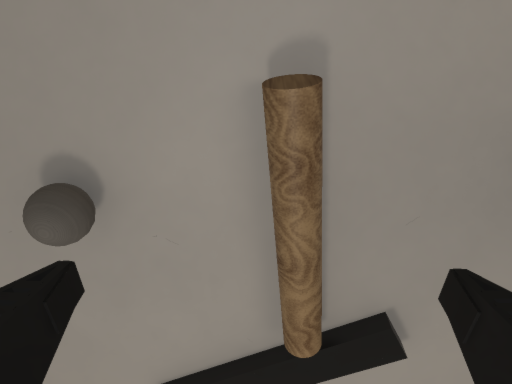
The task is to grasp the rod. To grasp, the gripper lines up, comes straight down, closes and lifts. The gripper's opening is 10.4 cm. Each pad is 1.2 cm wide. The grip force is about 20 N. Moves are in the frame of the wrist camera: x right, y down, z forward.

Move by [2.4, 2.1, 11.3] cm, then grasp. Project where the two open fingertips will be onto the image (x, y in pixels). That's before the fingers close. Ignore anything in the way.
[212, 264] and [381, 268]

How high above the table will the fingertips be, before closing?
3.8 cm

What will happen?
The fingers miss it, and close on air.
